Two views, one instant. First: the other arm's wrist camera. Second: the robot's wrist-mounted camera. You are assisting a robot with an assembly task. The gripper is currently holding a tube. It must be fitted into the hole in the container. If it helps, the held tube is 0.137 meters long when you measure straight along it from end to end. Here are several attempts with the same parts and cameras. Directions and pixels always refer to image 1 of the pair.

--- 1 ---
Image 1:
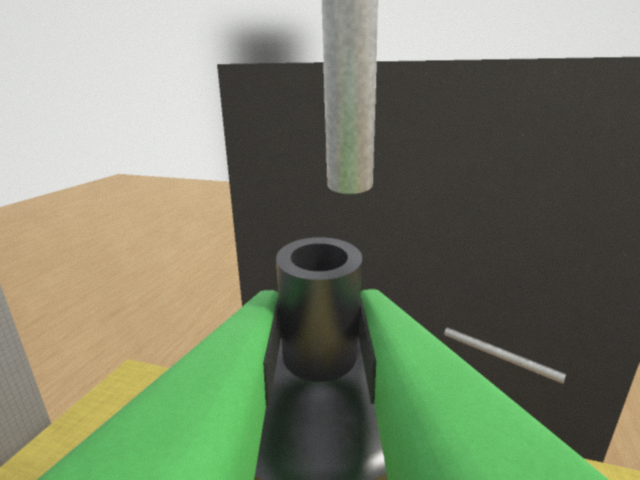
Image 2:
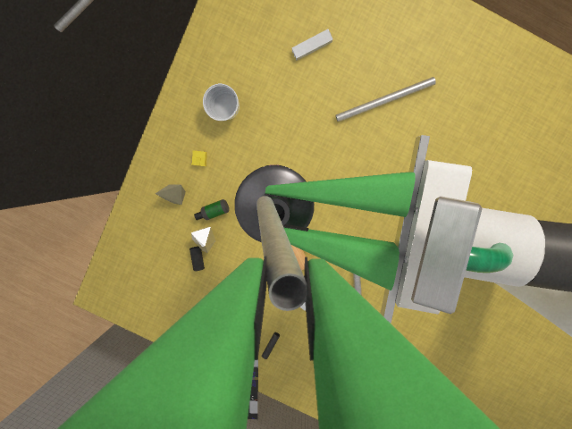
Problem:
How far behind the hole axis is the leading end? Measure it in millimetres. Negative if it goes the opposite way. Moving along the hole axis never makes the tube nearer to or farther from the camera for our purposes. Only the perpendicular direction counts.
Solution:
7.9

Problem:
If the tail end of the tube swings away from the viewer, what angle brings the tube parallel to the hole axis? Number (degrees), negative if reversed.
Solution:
4

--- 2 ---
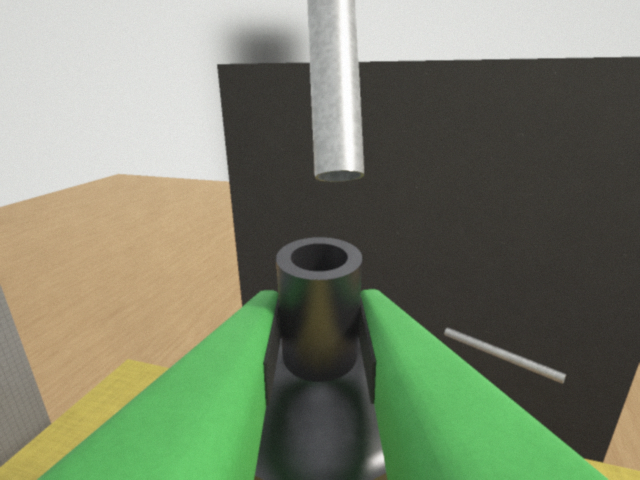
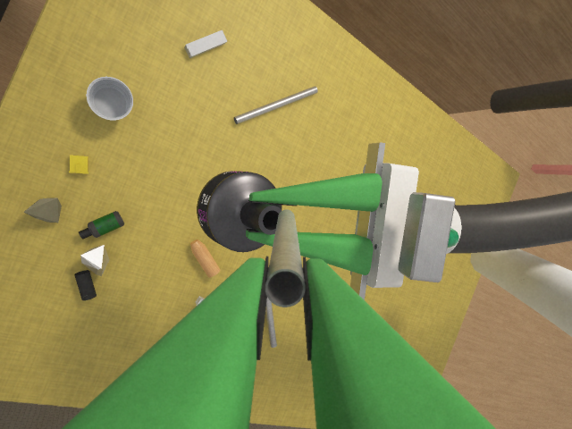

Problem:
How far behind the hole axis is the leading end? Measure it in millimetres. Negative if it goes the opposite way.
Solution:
0.7

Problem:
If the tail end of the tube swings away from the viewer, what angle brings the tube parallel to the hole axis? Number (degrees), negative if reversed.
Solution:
-31

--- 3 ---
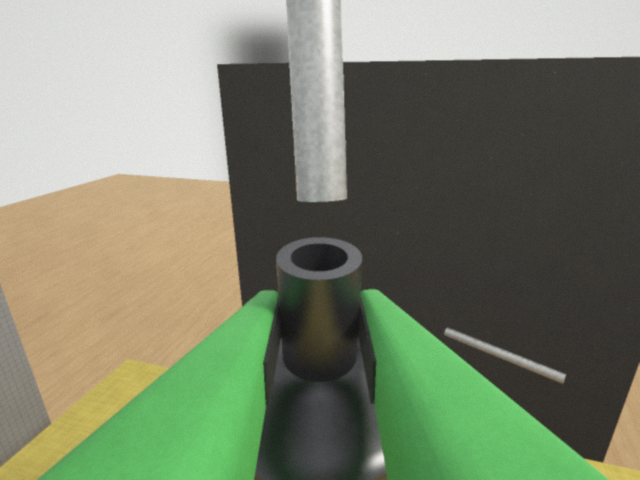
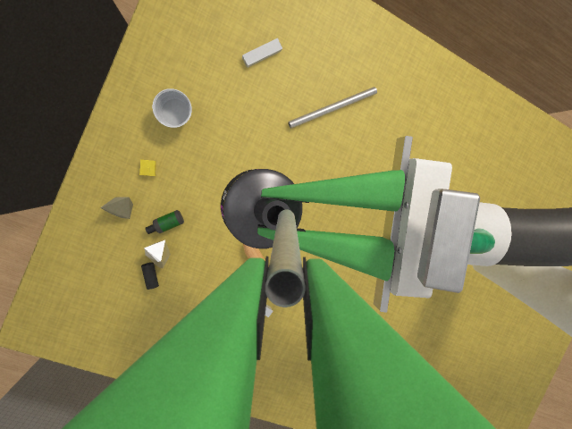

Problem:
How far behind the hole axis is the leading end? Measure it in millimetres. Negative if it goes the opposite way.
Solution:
-2.4

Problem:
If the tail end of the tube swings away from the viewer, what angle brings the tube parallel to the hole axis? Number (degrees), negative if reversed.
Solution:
-16

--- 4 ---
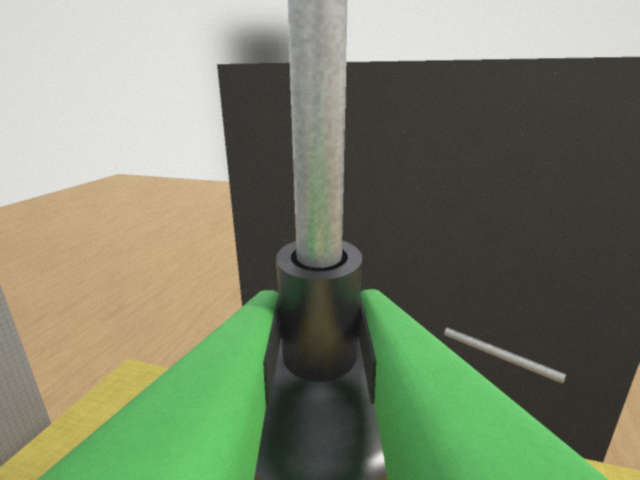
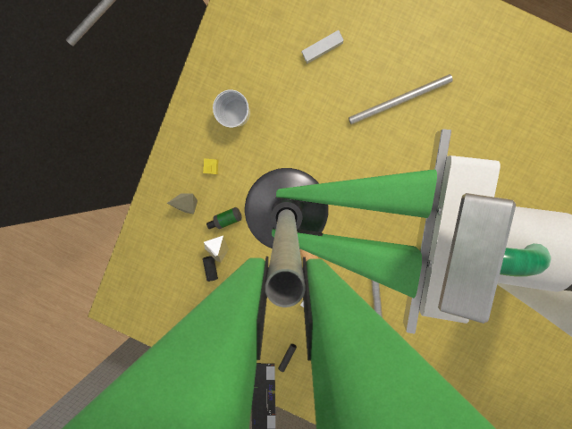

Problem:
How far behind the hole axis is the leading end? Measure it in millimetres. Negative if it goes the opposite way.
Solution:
0.0

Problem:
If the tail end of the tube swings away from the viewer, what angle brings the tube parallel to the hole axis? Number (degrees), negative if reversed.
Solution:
0
